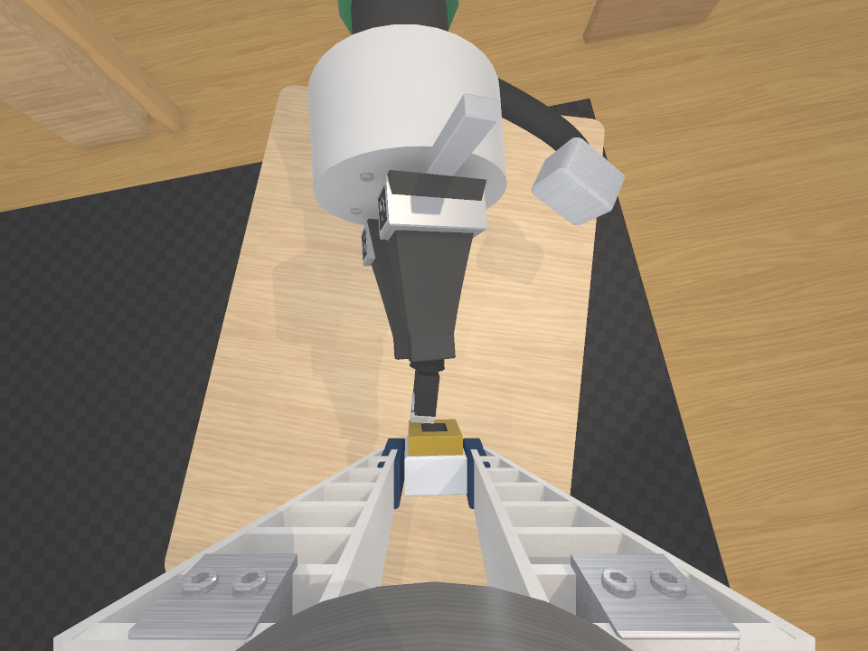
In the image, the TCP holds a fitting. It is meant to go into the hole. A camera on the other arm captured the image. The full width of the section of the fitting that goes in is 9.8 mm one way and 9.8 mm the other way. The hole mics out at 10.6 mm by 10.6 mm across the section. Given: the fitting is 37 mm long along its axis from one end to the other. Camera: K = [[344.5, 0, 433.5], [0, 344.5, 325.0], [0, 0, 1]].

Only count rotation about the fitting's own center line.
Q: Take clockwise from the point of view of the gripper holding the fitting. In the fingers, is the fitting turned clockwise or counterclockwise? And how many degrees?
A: clockwise, 14°
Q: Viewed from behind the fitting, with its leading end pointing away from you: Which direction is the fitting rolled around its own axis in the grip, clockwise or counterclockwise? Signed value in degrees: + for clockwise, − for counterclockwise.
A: 14
